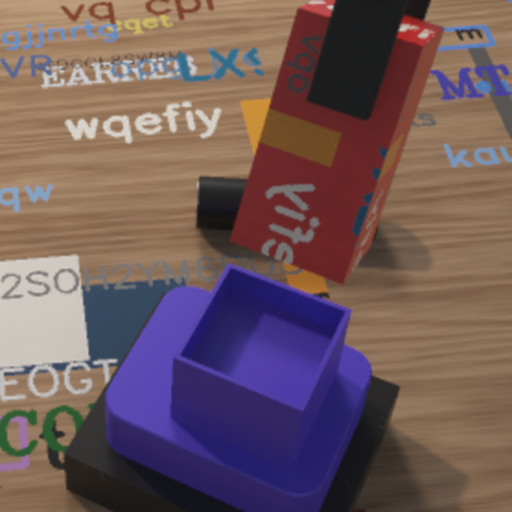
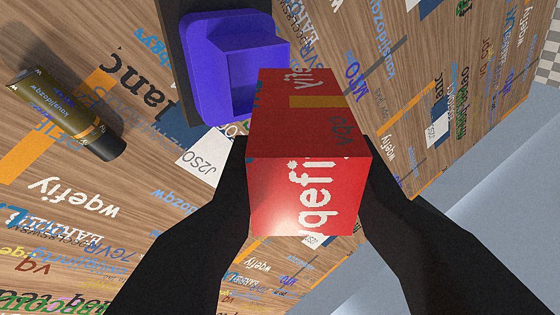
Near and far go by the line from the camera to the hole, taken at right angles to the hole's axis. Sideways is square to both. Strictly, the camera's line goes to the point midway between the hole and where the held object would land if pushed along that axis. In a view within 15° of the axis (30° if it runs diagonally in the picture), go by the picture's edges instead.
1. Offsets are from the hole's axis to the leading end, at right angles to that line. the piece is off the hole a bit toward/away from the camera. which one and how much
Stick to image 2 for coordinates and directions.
toward, 6 mm
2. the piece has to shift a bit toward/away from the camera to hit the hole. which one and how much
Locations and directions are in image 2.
away, 6 mm
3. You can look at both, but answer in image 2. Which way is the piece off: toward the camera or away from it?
Toward the camera, 6 mm.
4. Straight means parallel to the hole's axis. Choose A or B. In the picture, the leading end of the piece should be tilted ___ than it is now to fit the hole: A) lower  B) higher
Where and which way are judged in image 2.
A
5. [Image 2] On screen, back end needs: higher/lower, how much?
Higher, 18°
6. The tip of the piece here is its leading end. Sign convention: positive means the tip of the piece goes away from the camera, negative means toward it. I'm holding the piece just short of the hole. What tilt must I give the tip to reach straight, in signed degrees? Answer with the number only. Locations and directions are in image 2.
-21
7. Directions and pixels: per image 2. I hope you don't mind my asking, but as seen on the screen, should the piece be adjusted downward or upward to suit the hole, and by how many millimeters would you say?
Downward, 3 mm
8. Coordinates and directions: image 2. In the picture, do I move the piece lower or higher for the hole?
Move it lower in the picture.
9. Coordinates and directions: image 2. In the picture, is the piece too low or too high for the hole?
It's too high in the picture.
